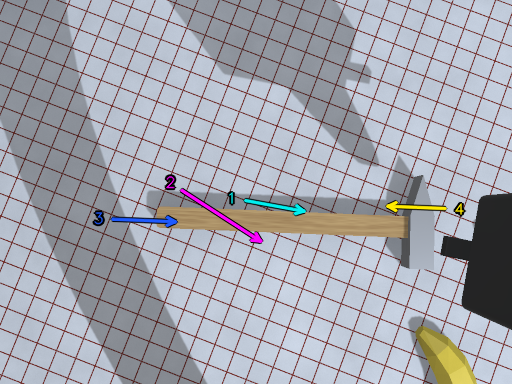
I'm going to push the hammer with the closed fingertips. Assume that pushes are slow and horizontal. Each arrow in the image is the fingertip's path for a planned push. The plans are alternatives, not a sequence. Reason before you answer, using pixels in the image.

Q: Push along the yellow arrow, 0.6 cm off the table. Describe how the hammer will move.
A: Center of mass: (397, 229)
Path: (445, 208) to (388, 206)
Looking along the push, its line passes 2.0 cm right of the center of mass.
Pushing on the right turns it counterclockwise.
Answer: It slides, and turns counterclockwise by about 40° (seen from above).

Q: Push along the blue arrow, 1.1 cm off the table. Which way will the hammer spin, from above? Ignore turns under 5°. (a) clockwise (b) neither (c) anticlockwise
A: Center of mass: (397, 229)
Path: (112, 219) to (175, 221)
Looking along the push, its line passes 0.1 cm right of the center of mass.
That leaves almost no lever to turn it.
Answer: b

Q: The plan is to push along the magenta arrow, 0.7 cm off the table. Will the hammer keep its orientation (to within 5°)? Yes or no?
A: Center of mass: (397, 229)
Path: (181, 190) to (260, 241)
Looking along the push, its line passes 7.5 cm right of the center of mass.
Pushing on the right turns it counterclockwise.
Answer: No
